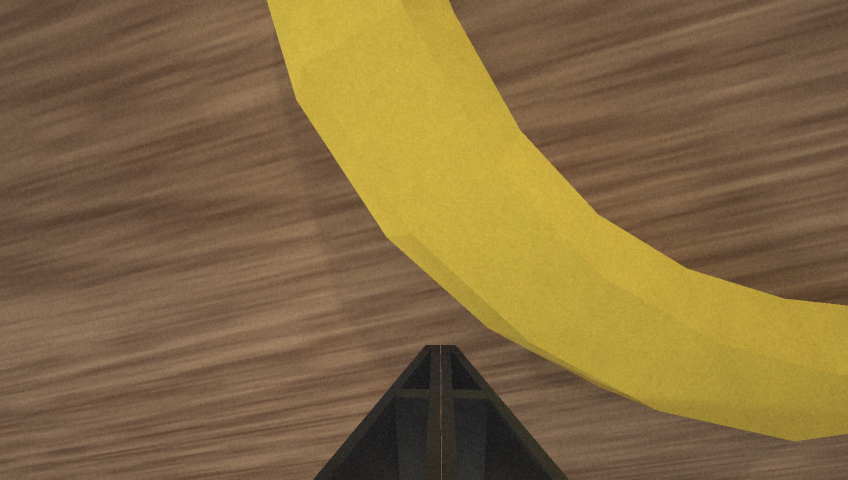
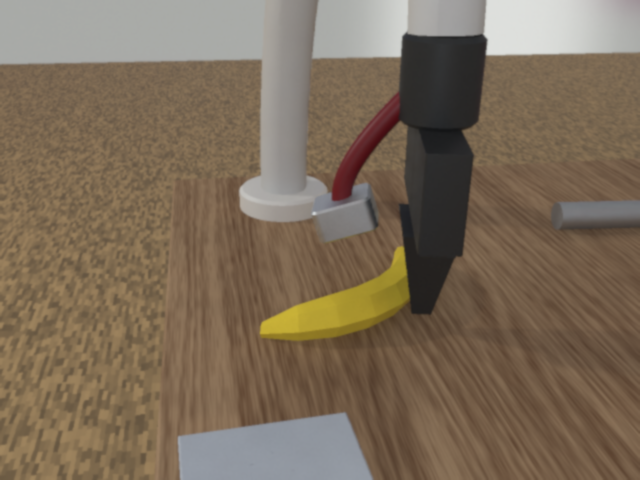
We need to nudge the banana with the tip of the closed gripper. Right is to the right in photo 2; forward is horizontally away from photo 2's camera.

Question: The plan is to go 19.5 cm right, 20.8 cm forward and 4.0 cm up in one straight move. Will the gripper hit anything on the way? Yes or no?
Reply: No
